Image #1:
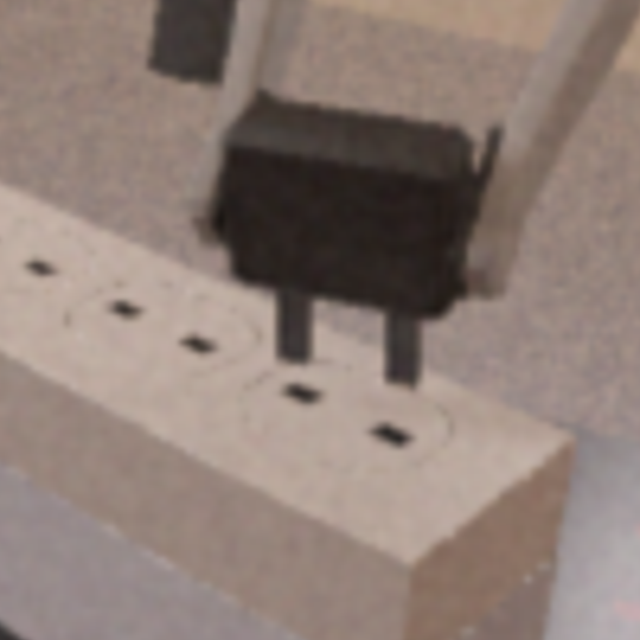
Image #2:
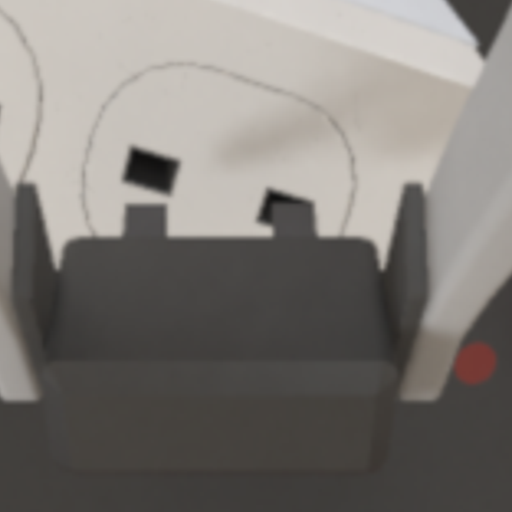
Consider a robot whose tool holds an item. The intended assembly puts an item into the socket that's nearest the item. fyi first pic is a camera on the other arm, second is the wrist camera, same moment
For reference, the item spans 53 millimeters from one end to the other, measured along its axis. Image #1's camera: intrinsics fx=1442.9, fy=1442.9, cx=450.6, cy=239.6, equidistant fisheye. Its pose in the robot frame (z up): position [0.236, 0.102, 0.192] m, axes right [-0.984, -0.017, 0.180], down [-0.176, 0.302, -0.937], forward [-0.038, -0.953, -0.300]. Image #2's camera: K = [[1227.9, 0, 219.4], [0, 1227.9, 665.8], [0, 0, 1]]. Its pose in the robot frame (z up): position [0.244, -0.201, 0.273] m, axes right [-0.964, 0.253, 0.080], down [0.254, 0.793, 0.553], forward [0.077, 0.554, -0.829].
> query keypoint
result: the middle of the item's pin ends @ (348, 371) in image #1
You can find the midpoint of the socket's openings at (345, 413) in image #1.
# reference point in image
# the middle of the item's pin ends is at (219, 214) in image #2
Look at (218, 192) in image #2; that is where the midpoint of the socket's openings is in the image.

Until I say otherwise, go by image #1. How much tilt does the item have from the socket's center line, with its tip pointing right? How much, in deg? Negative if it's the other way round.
+5

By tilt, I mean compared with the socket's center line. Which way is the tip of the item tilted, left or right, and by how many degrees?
Right, 5 degrees

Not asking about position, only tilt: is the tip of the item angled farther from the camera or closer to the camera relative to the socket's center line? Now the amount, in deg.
farther, 7°

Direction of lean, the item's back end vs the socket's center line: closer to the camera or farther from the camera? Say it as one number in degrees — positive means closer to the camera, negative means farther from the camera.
+7

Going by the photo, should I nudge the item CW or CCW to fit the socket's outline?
Nudge it 18° CW.

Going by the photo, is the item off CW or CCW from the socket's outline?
It's off 18° CCW.
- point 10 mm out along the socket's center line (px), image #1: (350, 369)
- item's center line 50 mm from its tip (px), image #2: (219, 419)
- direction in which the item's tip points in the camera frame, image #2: [0.00, -0.75, 0.66]
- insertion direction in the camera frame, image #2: [-0.04, -0.65, 0.76]
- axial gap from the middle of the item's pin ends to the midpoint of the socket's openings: 9.5 mm
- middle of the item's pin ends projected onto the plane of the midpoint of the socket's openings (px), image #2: (217, 192)
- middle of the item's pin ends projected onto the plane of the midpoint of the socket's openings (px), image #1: (344, 413)

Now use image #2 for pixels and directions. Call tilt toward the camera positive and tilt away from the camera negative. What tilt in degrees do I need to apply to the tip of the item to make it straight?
-8°

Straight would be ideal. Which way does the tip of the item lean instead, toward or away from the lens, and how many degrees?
Toward the lens, 8°
